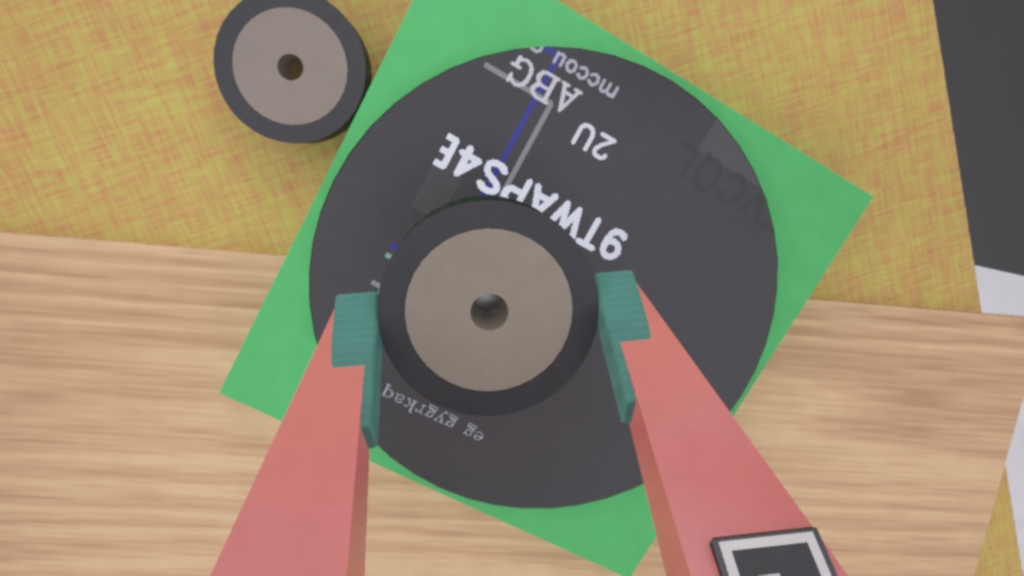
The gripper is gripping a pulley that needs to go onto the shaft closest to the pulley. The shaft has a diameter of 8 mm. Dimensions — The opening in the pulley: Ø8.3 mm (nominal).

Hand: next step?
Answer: It's lined up and straight, so push it straight on.
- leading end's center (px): (486, 295)
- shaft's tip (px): (486, 295)
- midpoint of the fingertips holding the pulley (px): (487, 294)
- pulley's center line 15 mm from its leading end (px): (489, 311)
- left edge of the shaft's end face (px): (469, 296)
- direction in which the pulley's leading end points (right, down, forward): [-0.08, -0.21, 0.97]
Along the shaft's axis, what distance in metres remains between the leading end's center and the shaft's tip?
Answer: Unclear when looking along the axis: probably 0.0000 to 0.0110 m. A look from the side would settle it.
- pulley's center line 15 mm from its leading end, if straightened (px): (489, 311)
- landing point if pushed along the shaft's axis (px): (486, 295)
